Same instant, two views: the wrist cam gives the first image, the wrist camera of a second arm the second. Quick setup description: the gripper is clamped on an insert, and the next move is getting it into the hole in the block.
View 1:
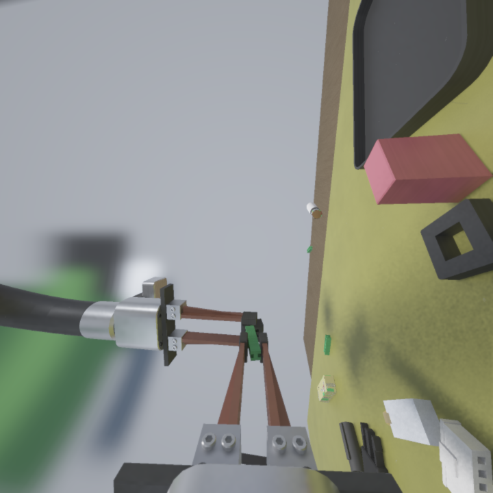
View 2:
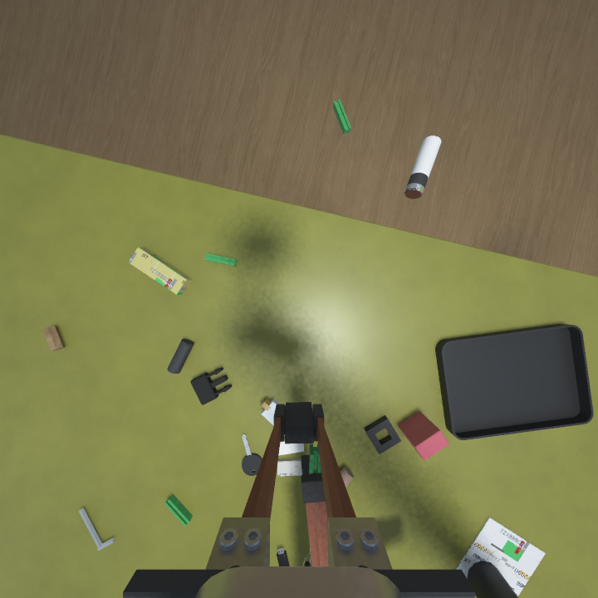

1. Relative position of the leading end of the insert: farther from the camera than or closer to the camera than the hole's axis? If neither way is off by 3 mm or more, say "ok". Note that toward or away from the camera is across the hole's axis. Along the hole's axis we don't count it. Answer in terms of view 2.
closer
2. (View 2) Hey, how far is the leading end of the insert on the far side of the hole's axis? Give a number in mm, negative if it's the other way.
-6.3
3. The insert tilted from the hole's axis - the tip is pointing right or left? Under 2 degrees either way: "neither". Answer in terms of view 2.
neither
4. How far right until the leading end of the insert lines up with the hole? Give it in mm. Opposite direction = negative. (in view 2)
-11.1
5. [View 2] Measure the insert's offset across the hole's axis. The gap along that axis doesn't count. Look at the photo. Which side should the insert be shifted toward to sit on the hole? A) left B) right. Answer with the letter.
A
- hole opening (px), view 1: (254, 333)
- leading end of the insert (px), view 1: (249, 329)
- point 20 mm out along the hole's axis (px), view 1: (257, 345)
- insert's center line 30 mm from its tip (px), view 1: (254, 349)
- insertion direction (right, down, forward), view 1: [-0.11, -0.10, 0.99]
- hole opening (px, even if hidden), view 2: (301, 429)
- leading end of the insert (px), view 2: (315, 448)
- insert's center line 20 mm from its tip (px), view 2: (314, 470)
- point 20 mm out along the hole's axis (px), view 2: (300, 450)
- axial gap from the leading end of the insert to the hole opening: 10.3 mm
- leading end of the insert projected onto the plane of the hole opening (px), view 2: (315, 437)
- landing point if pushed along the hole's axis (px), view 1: (248, 324)
